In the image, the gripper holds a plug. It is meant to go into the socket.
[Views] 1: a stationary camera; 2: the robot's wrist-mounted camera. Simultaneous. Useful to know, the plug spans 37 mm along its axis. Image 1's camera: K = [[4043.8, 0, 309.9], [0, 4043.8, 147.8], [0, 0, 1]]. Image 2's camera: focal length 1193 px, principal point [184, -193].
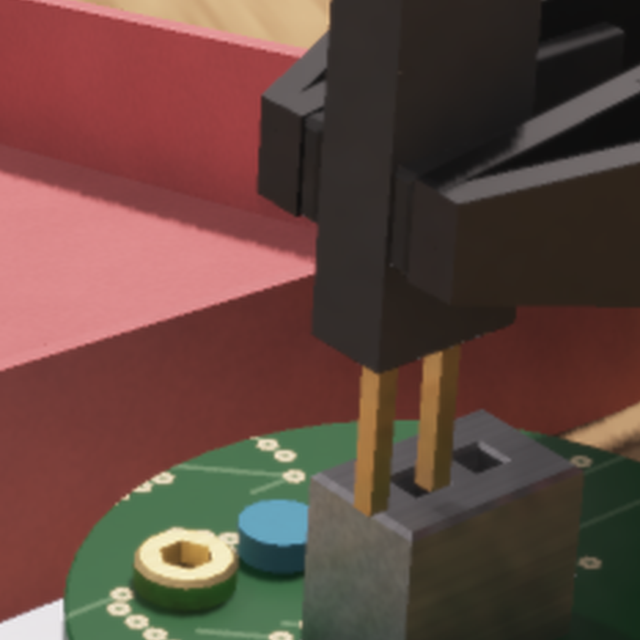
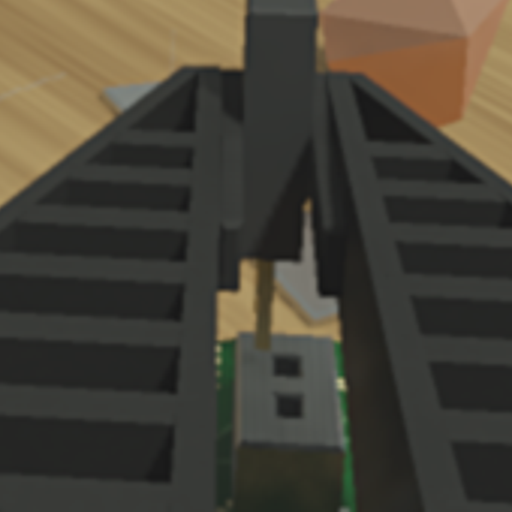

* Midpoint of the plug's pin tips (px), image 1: [401, 496]
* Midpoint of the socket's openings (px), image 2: [288, 385]
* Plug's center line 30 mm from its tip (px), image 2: [277, 52]
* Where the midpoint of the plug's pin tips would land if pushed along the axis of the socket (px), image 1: [400, 514]
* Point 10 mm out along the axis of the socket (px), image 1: [458, 329]
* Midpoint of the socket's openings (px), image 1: [448, 469]
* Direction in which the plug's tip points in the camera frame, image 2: [-0.03, 0.96, 0.28]
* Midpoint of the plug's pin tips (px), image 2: [261, 326]
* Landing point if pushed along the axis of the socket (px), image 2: [261, 337]

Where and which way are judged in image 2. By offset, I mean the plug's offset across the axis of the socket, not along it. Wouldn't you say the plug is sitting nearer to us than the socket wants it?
No

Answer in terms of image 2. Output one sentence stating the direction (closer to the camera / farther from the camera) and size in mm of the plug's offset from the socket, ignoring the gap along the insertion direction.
The plug is 6.0 mm farther from the camera.

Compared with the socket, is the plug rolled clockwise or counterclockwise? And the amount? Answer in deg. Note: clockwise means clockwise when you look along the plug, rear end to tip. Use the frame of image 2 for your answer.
0°
